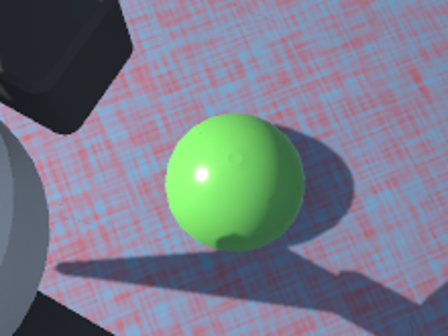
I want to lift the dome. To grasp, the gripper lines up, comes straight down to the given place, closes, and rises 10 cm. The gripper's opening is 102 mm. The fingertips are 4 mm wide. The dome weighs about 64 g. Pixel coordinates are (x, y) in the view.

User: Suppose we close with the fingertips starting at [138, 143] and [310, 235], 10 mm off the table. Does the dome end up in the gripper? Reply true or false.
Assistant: true
